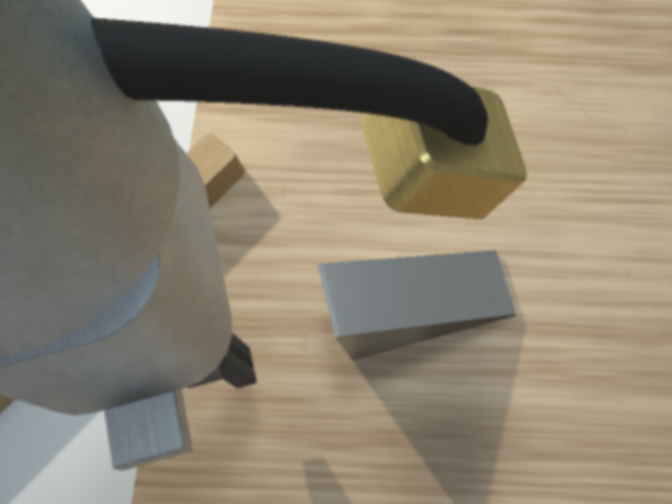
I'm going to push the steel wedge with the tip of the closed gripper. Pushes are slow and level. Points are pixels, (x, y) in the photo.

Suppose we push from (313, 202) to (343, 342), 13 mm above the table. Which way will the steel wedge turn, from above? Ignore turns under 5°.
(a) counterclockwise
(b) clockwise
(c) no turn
a

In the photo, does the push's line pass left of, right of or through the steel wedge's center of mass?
Left of it

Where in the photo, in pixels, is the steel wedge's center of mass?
(399, 302)

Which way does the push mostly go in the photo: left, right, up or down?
down
